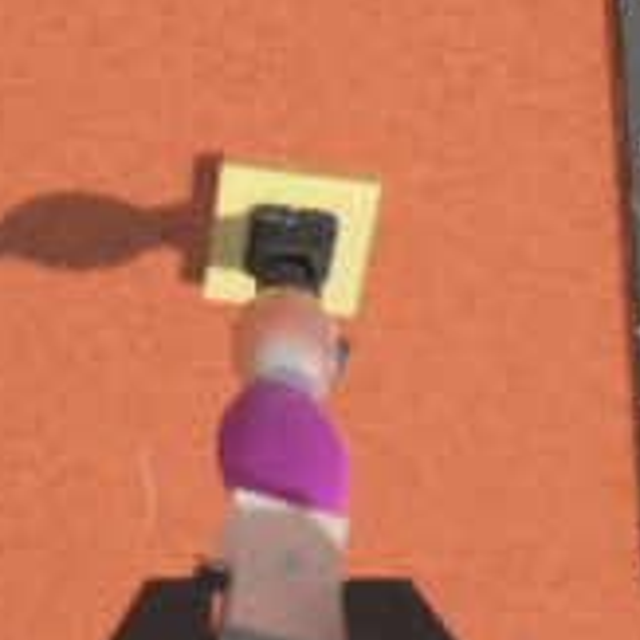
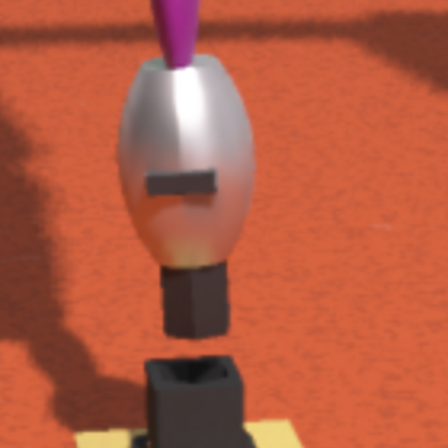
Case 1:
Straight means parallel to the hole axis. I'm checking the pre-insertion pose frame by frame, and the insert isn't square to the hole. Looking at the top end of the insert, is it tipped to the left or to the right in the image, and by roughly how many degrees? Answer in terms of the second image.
To the left, about 2°
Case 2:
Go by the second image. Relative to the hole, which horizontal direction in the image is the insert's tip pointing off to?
Right
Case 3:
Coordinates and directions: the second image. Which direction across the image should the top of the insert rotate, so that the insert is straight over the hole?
Right
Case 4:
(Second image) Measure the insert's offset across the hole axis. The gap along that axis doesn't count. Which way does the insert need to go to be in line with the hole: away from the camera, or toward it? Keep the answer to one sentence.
It needs to go toward the camera.
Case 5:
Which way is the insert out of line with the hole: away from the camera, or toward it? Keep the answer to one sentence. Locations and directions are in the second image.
It is out of line away from the camera.
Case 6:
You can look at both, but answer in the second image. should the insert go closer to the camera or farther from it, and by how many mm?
closer to the camera, 1.3 mm
